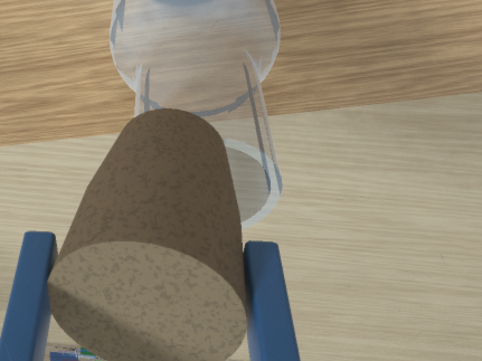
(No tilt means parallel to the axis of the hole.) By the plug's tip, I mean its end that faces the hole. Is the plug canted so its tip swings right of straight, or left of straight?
Right
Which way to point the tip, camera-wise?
Toward the camera.
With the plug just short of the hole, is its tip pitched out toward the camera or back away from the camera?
Back away from the camera
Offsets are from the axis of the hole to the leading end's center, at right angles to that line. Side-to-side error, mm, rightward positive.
-8.0 mm
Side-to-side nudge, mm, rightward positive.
8.0 mm
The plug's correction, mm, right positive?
8.0 mm
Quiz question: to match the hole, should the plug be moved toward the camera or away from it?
Away from it
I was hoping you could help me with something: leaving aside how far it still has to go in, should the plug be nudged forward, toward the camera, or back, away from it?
back
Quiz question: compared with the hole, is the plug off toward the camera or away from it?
Toward it
